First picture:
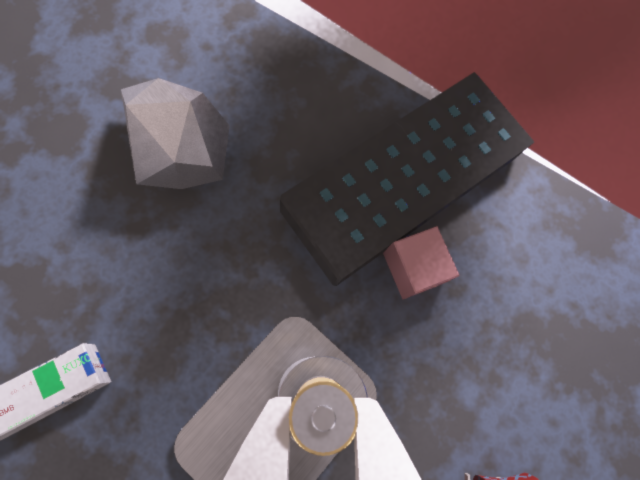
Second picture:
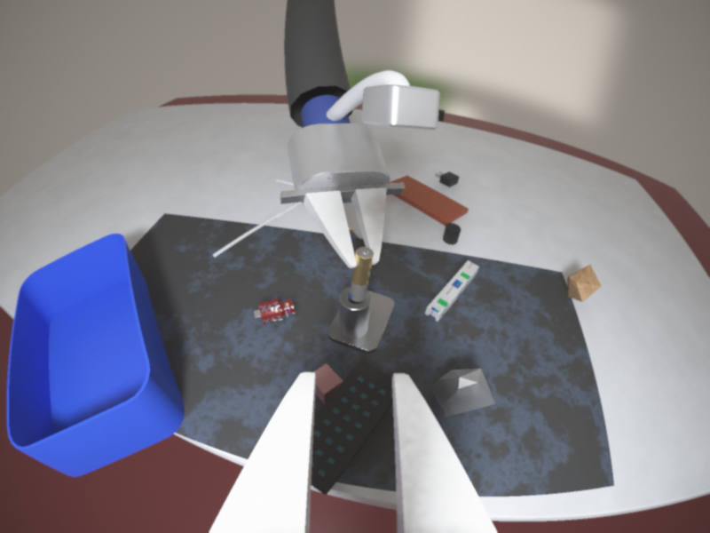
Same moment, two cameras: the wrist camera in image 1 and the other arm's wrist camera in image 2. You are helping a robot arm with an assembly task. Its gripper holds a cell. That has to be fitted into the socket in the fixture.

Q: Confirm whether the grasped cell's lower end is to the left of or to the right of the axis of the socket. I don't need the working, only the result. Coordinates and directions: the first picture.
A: left
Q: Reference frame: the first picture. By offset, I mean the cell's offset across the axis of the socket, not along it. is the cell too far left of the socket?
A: yes
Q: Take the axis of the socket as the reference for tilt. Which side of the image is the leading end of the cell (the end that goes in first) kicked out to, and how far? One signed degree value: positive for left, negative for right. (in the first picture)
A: -4°
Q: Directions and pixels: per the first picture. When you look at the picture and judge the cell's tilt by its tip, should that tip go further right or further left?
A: The tip should go further left.
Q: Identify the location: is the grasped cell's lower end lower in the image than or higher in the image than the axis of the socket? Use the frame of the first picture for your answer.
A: higher
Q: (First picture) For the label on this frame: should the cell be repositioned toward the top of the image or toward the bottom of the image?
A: Bottom
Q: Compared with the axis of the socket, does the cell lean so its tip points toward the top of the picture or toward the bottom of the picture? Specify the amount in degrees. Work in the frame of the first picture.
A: 0°
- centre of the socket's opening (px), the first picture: [323, 402]
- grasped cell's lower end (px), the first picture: [320, 400]
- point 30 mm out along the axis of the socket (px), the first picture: [334, 412]
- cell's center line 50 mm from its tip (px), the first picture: [323, 418]
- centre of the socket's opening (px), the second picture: [355, 297]
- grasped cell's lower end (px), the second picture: [357, 296]
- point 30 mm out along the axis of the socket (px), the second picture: [357, 273]
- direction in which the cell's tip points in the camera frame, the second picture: [-0.11, 0.74, 0.66]
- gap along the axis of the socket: 3 mm
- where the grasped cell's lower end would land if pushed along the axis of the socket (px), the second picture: [357, 298]
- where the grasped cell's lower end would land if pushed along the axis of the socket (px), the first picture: [319, 399]
